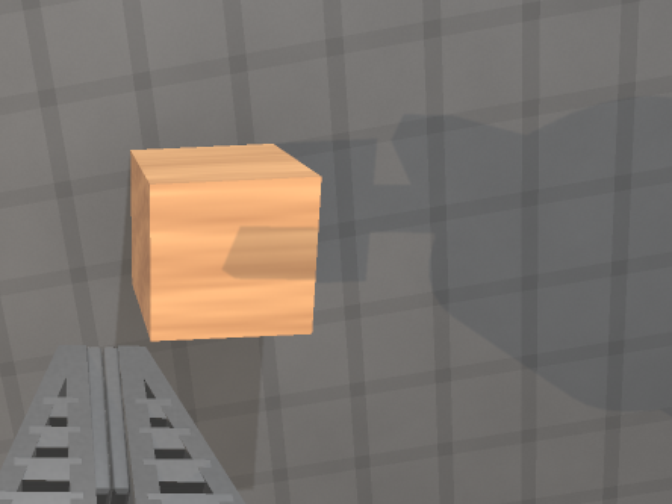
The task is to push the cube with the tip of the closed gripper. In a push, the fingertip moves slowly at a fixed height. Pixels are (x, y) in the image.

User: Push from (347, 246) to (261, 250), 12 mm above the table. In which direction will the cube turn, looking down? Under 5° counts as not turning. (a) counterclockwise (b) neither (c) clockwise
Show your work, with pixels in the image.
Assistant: In the image, it goes mostly left.
The center of mass is at (215, 236). Projected to the push's height, it's at (208, 225).
The push's line passes below the center of mass.
Pushing left, below the center of mass, turns it clockwise.
Answer: c
